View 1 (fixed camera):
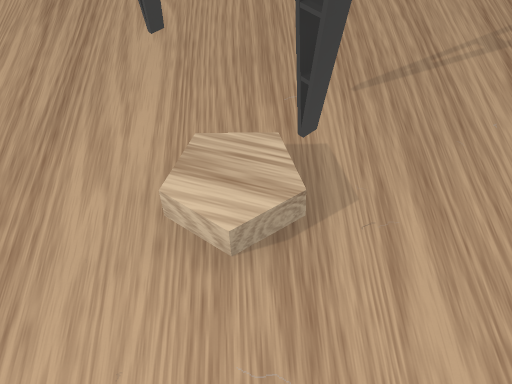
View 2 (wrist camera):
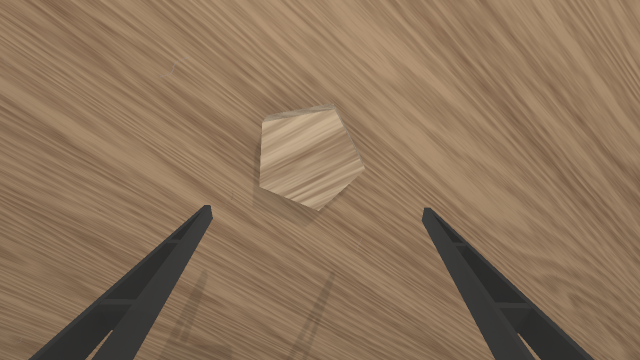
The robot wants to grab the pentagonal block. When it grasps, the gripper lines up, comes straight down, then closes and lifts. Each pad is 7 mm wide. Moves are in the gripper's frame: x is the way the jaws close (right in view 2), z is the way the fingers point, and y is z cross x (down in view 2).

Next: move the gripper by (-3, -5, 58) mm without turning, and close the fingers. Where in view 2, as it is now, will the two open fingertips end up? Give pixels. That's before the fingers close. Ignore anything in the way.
(237, 153) and (387, 155)

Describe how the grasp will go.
It's held firmly, and lifts cleanly.

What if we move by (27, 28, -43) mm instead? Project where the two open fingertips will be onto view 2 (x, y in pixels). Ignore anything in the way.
(259, 348) and (525, 350)

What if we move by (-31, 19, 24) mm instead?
(175, 217) and (346, 218)
